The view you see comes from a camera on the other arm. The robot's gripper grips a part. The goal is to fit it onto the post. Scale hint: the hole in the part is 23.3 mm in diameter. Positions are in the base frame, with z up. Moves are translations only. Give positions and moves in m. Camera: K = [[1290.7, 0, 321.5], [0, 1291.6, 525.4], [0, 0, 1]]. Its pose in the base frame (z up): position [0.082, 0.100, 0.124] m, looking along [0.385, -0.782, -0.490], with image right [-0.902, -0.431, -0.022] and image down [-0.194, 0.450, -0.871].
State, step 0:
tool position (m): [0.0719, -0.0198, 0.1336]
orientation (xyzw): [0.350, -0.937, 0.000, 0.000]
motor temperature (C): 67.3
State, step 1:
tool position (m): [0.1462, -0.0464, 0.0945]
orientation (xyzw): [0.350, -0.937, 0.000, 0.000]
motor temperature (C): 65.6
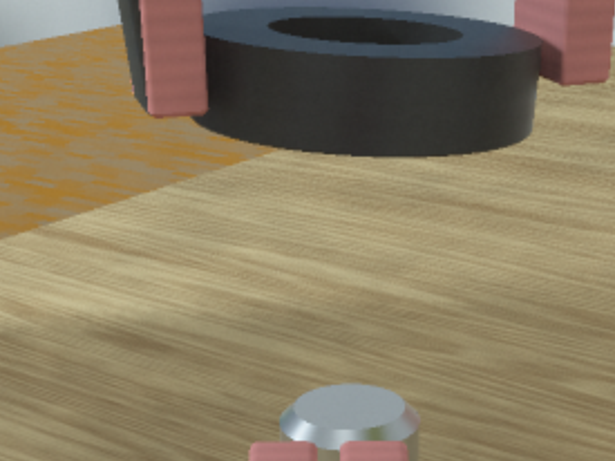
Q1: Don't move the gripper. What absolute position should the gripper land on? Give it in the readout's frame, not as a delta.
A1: [0.1462, -0.0464, 0.0945]

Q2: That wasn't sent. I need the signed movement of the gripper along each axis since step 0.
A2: [0.0743, -0.0266, -0.0391]

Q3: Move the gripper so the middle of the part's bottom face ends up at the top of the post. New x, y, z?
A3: [0.1470, -0.0438, 0.0572]
